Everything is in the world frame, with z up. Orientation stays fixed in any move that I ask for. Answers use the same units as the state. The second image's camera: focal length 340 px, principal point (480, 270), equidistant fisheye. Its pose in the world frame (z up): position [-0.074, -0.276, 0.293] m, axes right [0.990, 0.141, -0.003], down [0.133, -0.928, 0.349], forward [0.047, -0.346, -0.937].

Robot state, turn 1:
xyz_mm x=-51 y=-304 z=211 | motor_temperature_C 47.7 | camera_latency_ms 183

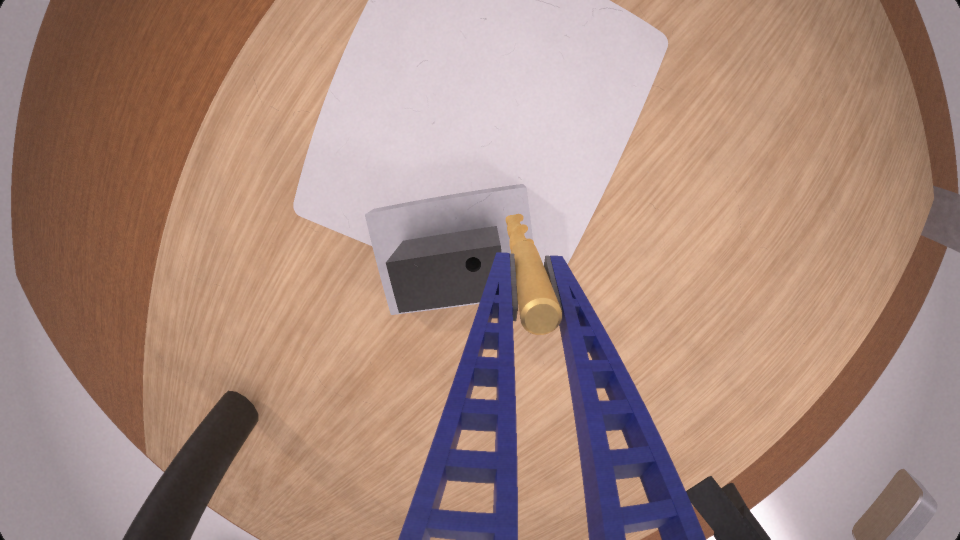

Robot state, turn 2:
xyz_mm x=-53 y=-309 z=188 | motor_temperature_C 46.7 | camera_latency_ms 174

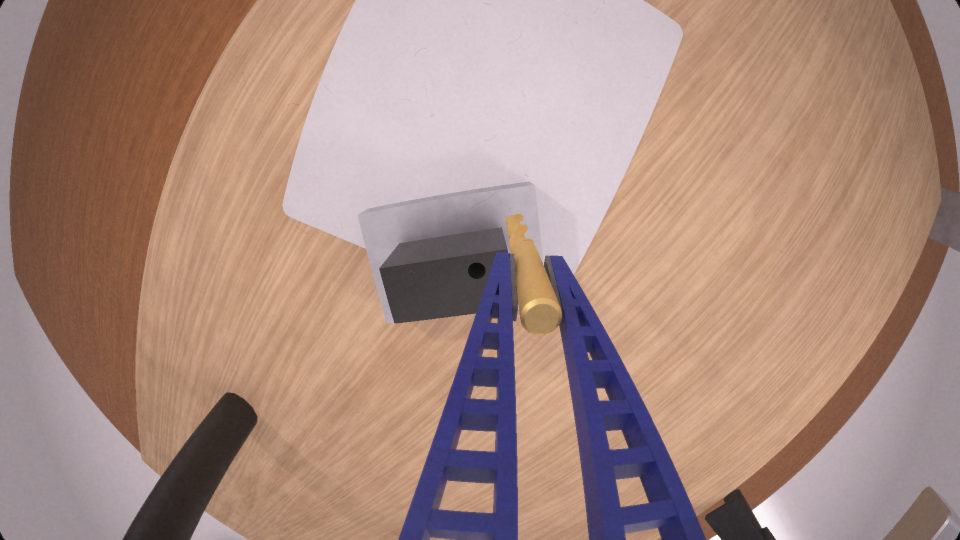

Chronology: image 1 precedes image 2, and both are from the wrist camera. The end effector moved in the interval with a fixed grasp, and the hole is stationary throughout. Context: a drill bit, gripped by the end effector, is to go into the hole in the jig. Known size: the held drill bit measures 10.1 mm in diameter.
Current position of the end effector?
x=-53 y=-309 z=188

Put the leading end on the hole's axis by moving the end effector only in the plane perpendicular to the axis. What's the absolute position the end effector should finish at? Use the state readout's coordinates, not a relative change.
x=-69 y=-343 z=188

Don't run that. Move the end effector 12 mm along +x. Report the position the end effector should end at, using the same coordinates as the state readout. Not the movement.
x=-41 y=-309 z=188
